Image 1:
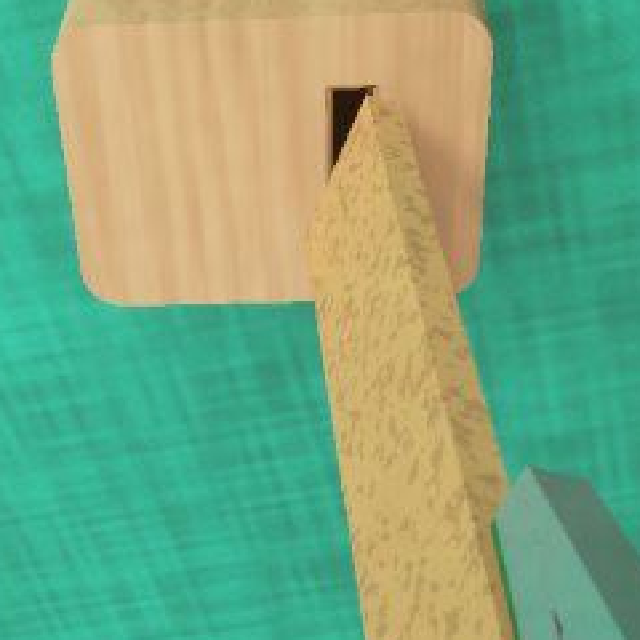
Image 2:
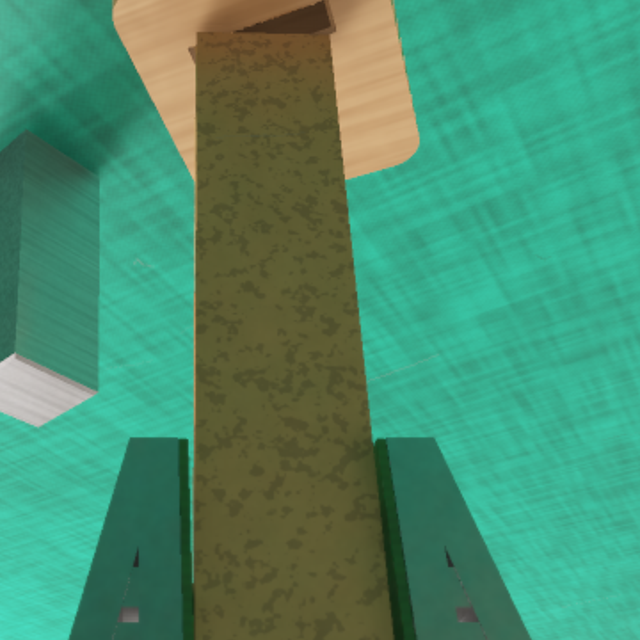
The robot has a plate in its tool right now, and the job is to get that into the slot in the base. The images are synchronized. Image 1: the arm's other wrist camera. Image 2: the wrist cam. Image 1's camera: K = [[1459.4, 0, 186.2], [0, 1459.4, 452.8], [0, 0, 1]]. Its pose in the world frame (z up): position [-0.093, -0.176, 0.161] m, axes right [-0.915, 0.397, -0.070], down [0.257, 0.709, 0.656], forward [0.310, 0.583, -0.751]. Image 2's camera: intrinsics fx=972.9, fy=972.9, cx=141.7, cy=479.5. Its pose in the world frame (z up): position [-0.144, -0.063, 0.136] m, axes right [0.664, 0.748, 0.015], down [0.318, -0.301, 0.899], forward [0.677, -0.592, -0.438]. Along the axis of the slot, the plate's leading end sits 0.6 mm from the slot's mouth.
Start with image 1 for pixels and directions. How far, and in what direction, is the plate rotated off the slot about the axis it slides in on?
23 degrees clockwise

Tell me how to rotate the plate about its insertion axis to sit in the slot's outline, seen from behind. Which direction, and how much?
Counterclockwise, 23 degrees

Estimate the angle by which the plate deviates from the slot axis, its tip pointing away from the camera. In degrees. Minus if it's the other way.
+1

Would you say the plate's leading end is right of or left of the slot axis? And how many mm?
0.2 mm left
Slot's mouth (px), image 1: (352, 169)
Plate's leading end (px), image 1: (350, 171)
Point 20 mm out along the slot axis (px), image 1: (356, 287)
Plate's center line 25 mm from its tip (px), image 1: (382, 320)
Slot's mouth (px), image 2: (261, 39)
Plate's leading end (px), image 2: (261, 45)
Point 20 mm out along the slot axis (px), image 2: (273, 164)
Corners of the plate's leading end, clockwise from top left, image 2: (196, 30), (329, 33), (324, 58), (195, 56)
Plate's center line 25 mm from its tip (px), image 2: (268, 190)
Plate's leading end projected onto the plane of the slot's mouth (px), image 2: (261, 41)
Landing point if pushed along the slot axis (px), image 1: (350, 168)
